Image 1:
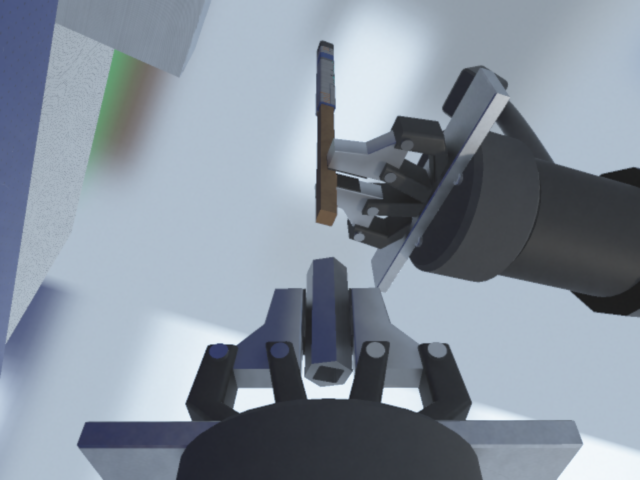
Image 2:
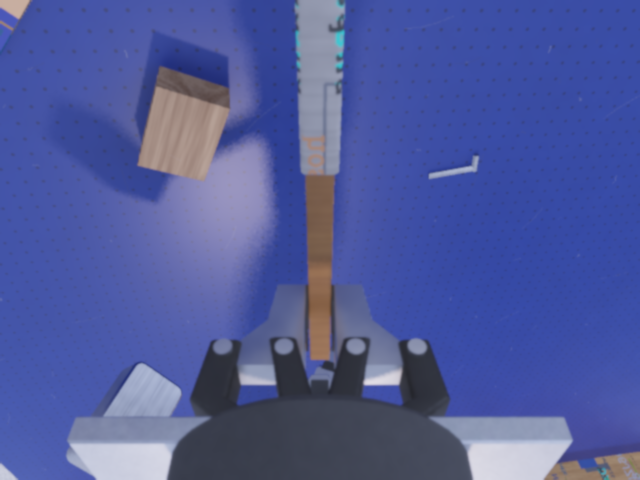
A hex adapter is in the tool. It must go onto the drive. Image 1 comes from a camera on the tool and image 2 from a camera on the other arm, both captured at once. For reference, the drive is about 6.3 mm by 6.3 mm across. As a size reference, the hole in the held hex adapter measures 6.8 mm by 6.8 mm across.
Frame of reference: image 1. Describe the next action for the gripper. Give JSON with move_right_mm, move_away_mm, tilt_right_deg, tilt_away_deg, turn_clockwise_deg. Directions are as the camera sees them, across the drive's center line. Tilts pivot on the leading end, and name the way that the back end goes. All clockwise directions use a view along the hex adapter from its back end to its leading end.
{"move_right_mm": 0.0, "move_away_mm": 0.1, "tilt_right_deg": 0, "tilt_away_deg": 0, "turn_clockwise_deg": 0}
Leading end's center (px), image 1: x=326, y=269
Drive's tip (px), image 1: x=326, y=218
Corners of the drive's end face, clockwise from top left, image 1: x=320, y=209, x=337, y=213, x=331, y=226, x=314, y=222
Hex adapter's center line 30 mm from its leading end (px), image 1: x=327, y=350
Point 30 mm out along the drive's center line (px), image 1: x=326, y=281
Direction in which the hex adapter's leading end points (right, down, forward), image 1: [0.00, -0.68, 0.74]
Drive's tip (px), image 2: x=319, y=351
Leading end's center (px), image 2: x=319, y=387
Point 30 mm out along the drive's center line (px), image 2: x=319, y=394
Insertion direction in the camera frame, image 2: [0.00, -0.70, -0.72]
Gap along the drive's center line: 25.1 mm
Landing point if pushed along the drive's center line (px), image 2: x=319, y=351
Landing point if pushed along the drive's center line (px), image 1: x=326, y=218
